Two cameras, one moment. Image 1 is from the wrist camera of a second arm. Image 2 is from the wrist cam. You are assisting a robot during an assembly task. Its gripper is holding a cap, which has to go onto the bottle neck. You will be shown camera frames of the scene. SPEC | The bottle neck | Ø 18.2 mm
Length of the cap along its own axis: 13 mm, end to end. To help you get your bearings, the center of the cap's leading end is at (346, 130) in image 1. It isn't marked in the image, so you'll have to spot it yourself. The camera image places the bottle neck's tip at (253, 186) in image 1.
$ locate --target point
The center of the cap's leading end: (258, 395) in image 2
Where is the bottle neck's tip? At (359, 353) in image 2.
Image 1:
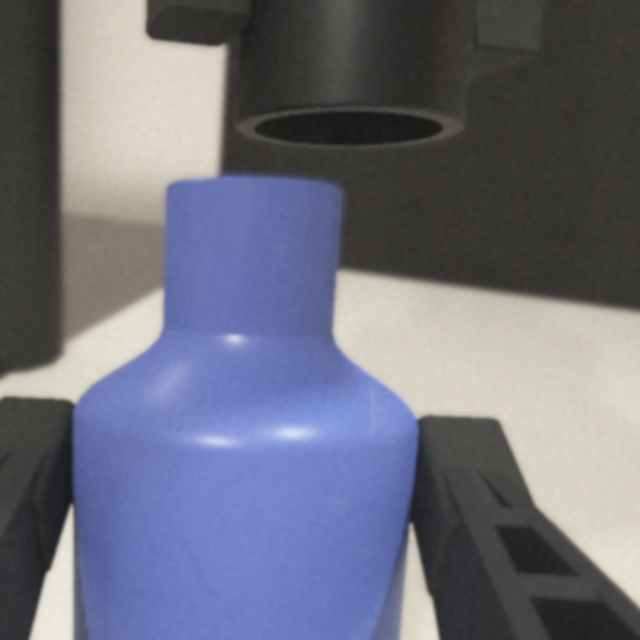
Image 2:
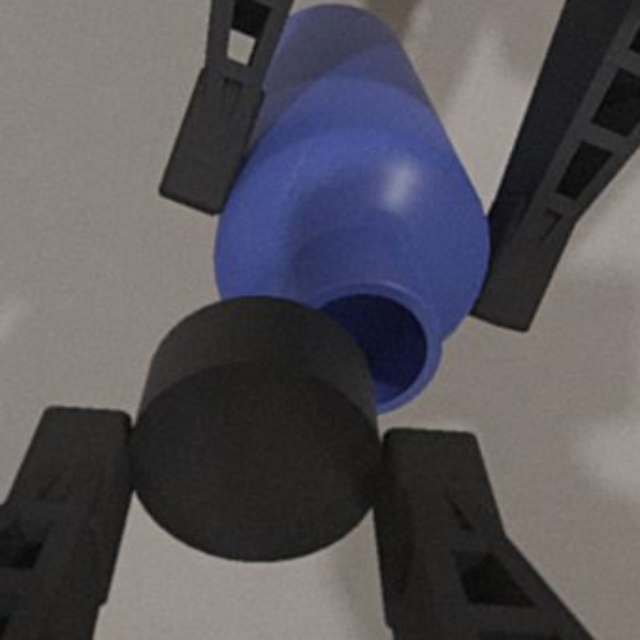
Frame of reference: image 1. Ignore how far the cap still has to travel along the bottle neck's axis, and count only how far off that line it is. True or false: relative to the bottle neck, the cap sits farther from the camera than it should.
True
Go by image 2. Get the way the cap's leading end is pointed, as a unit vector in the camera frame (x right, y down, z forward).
[0.10, -0.57, 0.82]
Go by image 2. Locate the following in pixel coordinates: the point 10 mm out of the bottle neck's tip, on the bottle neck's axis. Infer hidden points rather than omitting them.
(365, 403)
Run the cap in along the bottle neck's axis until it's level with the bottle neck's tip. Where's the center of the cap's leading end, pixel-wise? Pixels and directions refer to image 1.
(342, 194)
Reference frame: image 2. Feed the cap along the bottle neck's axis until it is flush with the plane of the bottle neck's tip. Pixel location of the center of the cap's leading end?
(260, 362)
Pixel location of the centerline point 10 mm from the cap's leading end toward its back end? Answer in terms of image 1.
(353, 31)
